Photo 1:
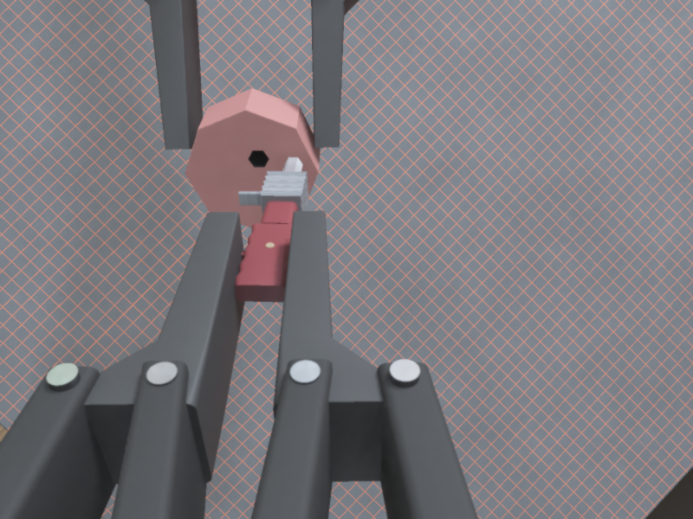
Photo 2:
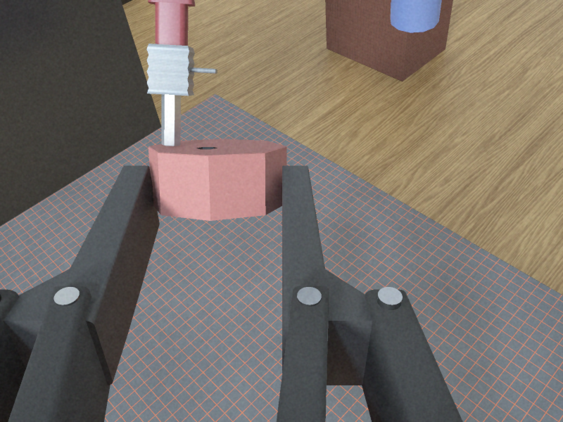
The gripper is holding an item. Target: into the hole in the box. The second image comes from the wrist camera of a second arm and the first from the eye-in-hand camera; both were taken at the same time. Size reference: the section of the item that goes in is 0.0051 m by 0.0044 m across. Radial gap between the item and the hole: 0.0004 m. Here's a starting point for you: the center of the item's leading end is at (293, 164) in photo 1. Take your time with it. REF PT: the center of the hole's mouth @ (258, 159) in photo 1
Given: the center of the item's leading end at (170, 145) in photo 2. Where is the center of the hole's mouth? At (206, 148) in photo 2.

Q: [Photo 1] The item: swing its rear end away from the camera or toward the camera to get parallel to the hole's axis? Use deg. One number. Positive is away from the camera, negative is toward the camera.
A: -1
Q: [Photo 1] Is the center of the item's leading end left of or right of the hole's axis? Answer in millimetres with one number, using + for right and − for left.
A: 9.7
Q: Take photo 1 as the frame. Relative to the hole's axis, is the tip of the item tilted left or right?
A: Right
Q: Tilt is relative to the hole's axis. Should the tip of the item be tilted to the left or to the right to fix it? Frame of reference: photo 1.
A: The tip should be tilted to the left.
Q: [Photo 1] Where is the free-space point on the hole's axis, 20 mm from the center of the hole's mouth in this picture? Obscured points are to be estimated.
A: (250, 193)
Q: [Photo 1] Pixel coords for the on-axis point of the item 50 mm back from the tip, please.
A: (266, 269)
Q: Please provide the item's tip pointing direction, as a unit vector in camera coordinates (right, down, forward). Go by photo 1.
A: [0.05, -0.57, 0.82]
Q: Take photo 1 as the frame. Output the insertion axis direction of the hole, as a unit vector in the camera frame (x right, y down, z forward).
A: [-0.01, -0.57, 0.82]
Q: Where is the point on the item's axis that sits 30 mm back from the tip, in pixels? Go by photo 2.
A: (171, 26)
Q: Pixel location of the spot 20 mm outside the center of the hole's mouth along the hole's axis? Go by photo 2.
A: (204, 69)
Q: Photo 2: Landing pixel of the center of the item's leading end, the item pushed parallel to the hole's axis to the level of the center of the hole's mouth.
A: (171, 147)
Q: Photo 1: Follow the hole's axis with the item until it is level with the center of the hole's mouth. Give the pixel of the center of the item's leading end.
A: (293, 163)
